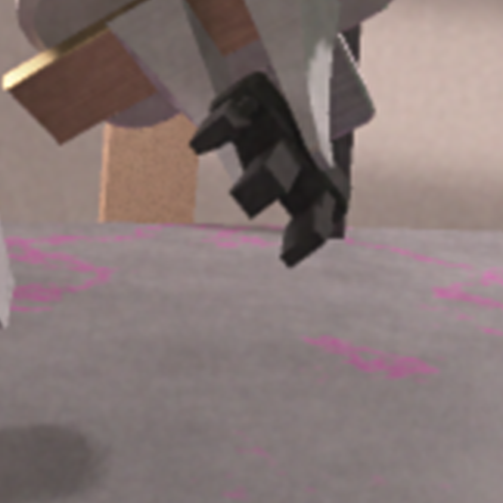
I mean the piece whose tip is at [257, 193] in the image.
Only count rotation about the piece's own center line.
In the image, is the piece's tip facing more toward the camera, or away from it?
toward

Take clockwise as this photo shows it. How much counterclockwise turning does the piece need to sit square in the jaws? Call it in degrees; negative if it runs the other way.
-11
